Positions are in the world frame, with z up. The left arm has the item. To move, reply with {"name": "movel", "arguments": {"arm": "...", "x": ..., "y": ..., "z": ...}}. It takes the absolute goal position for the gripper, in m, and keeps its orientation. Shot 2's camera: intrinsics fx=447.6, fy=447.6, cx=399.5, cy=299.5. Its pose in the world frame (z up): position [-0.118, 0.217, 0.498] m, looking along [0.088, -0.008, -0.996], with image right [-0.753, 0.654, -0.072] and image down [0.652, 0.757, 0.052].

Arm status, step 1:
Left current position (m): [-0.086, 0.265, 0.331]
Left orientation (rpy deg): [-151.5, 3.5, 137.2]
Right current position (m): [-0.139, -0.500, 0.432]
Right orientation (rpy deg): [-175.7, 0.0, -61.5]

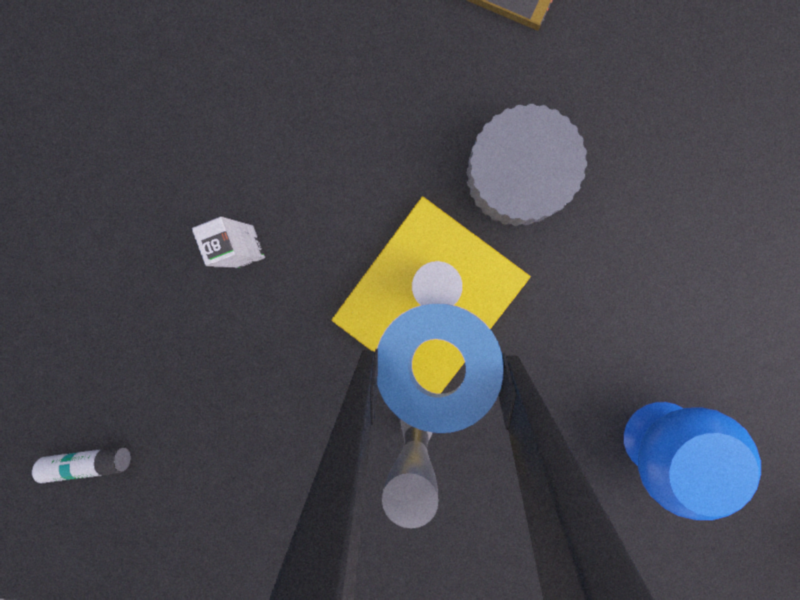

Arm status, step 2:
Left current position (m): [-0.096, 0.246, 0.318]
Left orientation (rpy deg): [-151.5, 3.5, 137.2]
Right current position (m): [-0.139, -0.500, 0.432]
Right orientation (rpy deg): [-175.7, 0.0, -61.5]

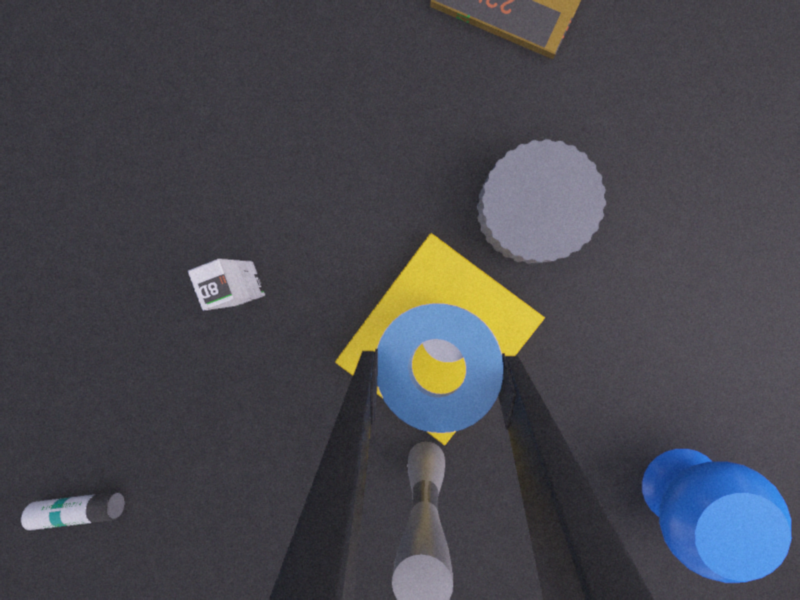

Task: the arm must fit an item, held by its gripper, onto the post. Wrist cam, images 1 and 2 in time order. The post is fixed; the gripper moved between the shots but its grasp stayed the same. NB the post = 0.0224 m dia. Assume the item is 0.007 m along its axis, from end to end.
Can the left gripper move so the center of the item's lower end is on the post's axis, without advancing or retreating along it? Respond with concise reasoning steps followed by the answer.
Now at [-0.096, 0.246, 0.318]
Move by [-0.010, -0.006, 0.000]
x: -0.096 - 0.010 = -0.106
y: 0.246 - 0.006 = 0.240
z: 0.318 + 0.000 = 0.318
Answer: {"name": "movel", "arguments": {"arm": "left", "x": -0.106, "y": 0.240, "z": 0.318}}
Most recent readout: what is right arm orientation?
[-175.7, 0.0, -61.5]
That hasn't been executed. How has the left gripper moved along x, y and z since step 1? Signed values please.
[-0.010, -0.019, -0.013]
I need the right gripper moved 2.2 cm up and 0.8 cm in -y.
{"name": "movel", "arguments": {"arm": "right", "x": -0.139, "y": -0.508, "z": 0.454}}
